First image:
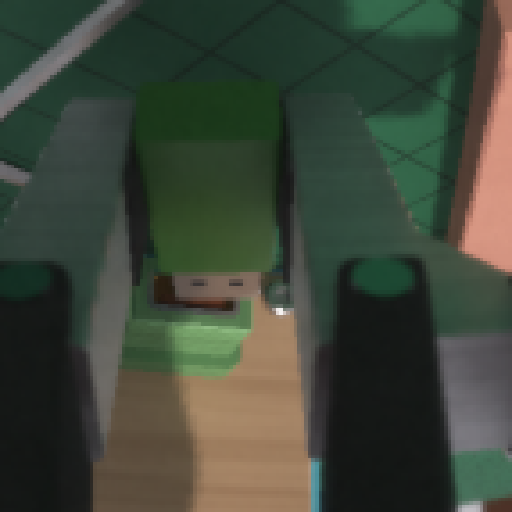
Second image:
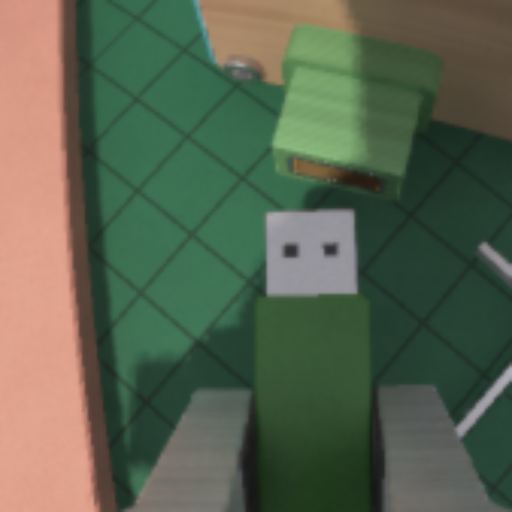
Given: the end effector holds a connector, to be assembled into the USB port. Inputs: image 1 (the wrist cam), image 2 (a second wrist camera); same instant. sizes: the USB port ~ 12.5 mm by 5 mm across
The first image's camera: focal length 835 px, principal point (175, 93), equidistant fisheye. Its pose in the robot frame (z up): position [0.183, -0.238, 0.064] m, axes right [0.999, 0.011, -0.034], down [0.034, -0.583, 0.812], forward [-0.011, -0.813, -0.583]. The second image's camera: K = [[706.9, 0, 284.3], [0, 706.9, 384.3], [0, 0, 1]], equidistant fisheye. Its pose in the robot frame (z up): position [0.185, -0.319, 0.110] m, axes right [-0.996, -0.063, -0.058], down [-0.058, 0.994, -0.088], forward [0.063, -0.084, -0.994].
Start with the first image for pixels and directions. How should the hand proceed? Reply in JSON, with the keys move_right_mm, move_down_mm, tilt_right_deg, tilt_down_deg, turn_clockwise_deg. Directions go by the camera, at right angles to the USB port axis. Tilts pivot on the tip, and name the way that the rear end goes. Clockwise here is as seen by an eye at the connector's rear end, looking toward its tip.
{"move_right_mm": -1.9, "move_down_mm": -1.4, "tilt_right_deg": 16, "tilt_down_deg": 1, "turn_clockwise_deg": 1}
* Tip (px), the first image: (218, 285)
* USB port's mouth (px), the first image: (194, 292)
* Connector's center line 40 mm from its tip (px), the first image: (209, 132)
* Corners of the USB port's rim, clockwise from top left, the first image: (154, 273), (233, 282), (233, 312), (153, 303)
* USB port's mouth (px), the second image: (336, 174)
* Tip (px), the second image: (310, 214)
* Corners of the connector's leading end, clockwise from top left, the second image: (265, 211), (354, 208), (353, 218), (268, 221)
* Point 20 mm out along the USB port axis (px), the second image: (301, 308)
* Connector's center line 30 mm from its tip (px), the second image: (315, 434)
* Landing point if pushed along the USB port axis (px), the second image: (323, 168)
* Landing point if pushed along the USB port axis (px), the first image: (206, 302)

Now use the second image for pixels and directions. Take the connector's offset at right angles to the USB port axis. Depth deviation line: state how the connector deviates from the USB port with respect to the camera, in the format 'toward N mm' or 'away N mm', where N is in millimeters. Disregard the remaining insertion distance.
toward 1.2 mm

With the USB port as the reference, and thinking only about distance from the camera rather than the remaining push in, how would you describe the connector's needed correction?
Further from the camera
